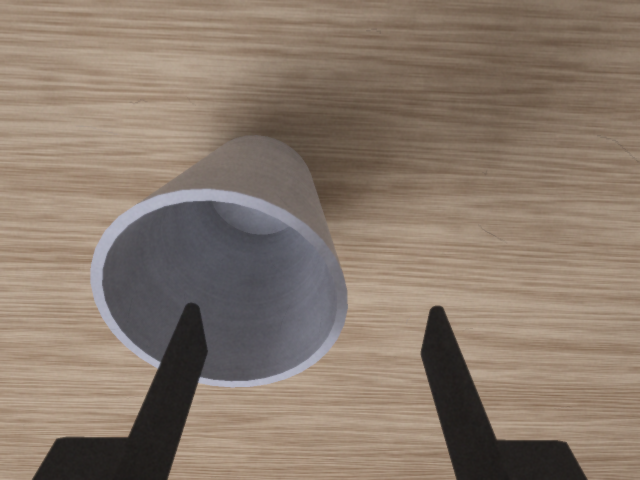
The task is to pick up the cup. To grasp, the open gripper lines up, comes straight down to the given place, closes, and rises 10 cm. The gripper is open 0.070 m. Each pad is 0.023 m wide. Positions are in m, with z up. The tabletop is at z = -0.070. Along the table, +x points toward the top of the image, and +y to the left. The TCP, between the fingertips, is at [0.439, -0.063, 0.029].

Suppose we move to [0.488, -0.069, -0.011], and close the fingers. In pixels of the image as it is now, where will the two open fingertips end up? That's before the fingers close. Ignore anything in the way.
[231, 137] and [436, 141]

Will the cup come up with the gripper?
No.

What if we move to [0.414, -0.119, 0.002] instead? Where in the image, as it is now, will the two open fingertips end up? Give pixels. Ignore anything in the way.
[368, 325] and [537, 327]

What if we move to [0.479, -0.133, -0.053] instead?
[396, 129] and [553, 132]
